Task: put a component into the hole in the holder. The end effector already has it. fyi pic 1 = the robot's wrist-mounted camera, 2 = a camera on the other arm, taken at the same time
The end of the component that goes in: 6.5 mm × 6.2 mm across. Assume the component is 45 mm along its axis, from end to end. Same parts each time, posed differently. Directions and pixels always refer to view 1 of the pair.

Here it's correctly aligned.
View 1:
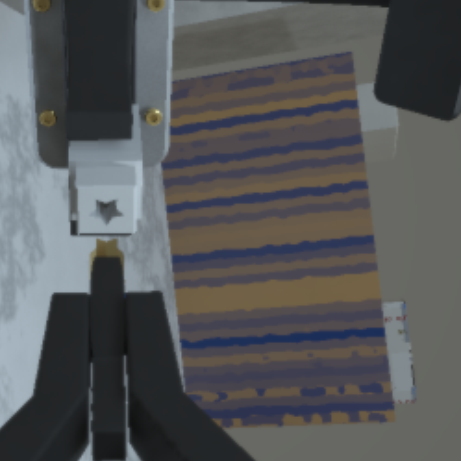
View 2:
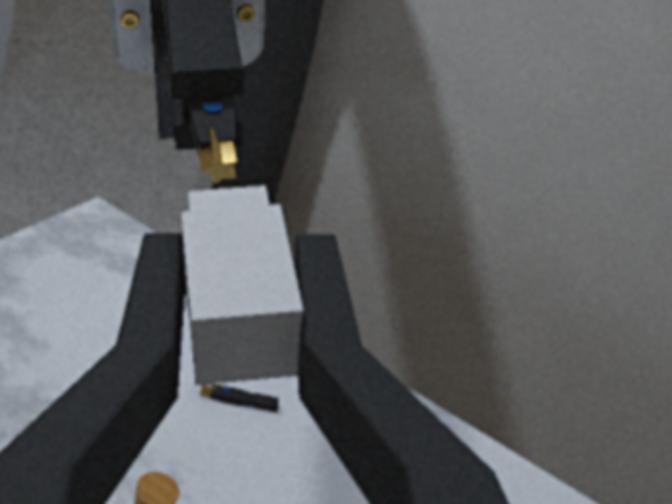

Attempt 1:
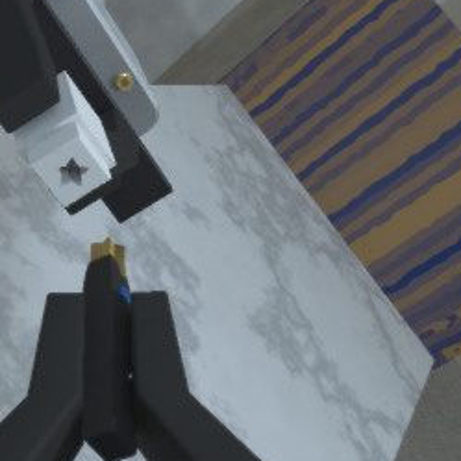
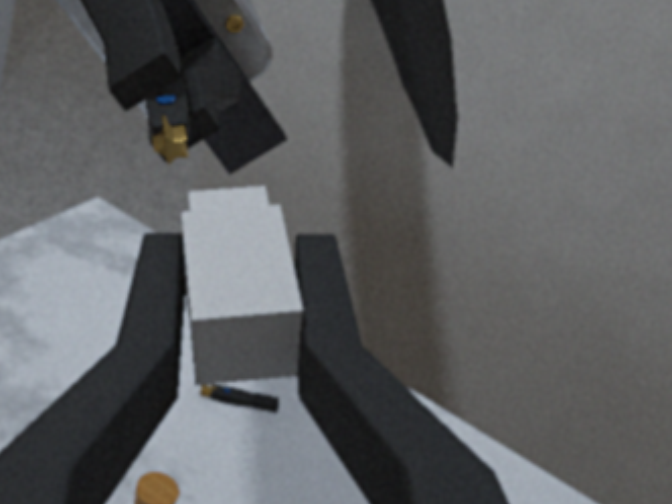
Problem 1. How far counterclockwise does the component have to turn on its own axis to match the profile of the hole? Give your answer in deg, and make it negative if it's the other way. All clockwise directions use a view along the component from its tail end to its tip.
3
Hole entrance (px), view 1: (71, 173)
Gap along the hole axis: 18 mm

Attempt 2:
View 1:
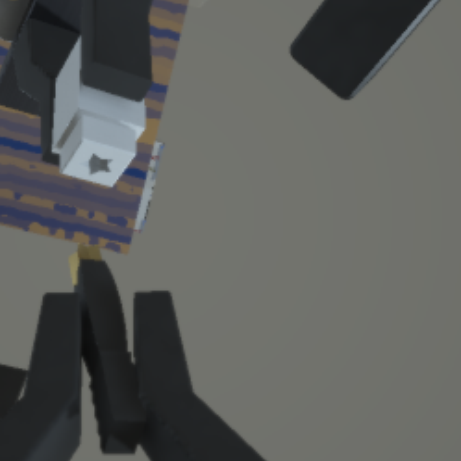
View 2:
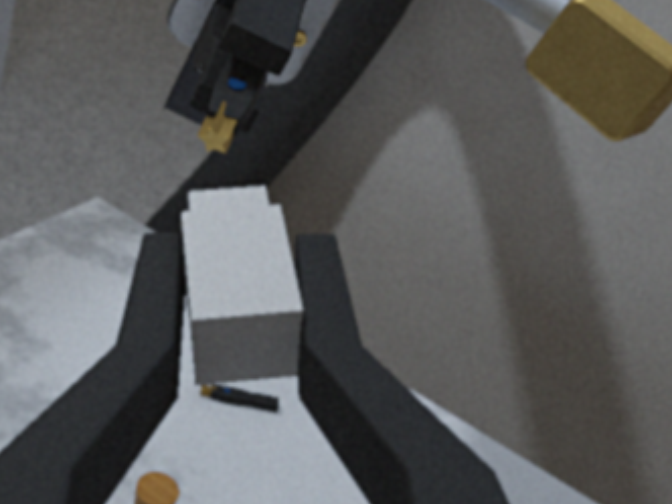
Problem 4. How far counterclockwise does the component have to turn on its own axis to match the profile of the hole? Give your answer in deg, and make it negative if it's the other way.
-10
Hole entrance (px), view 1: (97, 164)
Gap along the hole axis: 22 mm

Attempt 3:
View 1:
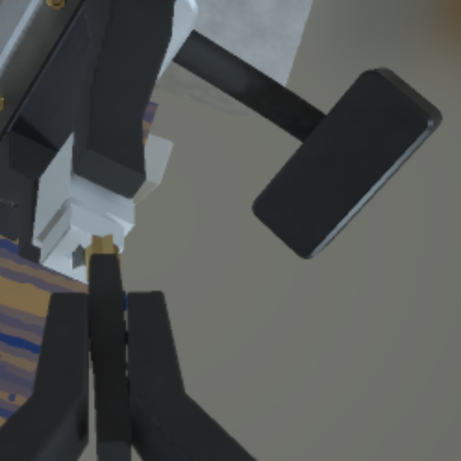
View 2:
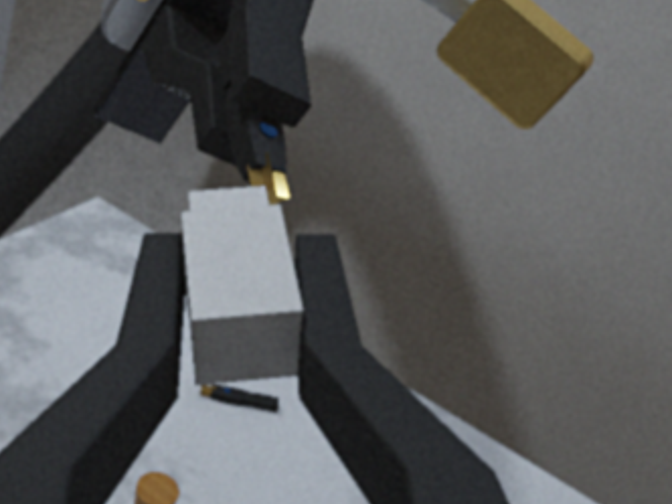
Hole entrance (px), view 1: (81, 257)
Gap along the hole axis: 2 mm

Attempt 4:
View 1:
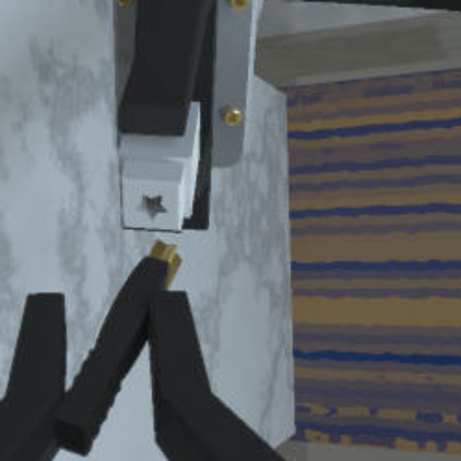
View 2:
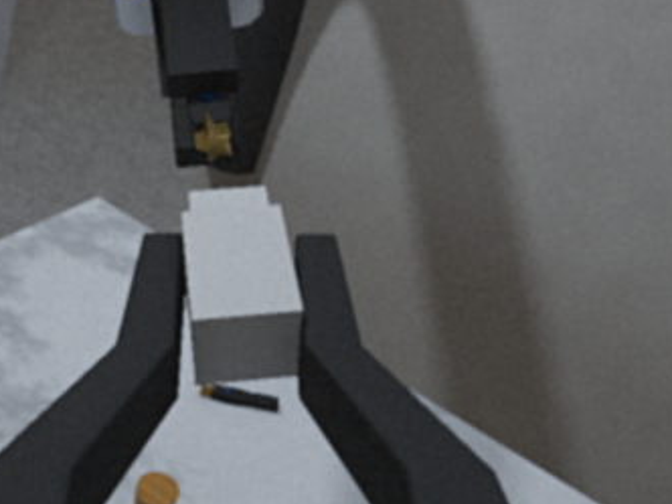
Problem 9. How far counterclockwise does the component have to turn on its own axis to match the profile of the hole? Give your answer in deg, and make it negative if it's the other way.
2
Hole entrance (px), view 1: (151, 206)
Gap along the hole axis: 13 mm

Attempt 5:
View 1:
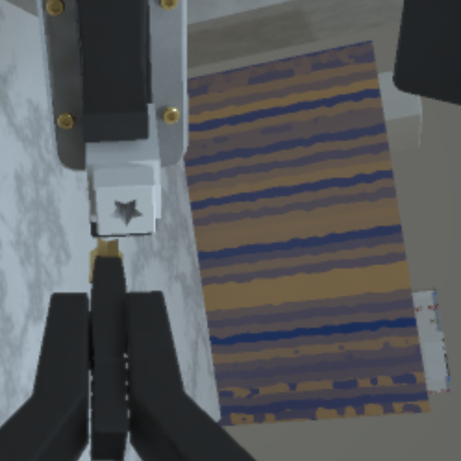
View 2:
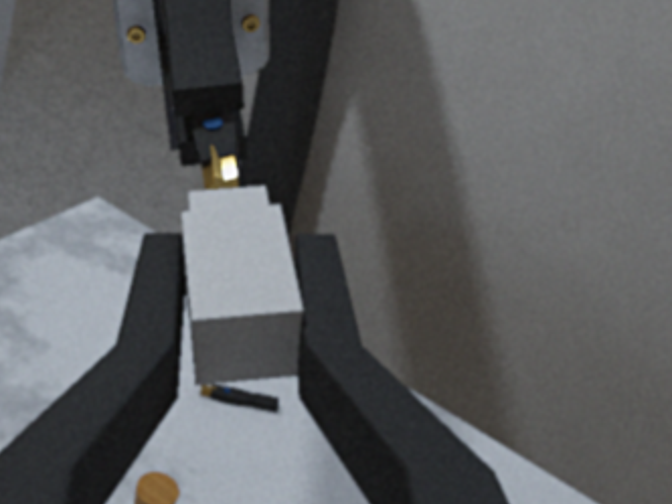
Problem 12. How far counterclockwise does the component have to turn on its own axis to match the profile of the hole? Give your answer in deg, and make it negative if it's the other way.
8
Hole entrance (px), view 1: (125, 211)
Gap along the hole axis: 11 mm
